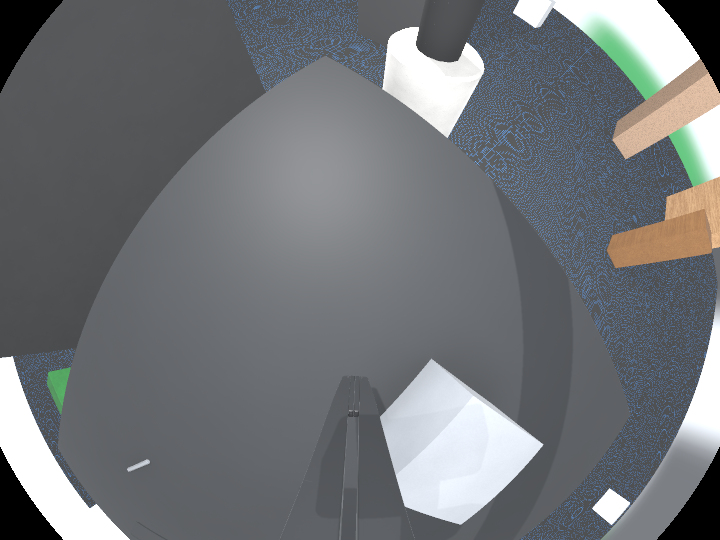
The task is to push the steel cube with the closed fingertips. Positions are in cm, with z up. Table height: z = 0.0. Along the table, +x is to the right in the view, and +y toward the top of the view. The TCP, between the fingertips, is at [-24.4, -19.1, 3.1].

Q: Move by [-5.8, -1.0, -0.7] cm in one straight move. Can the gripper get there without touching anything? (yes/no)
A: yes
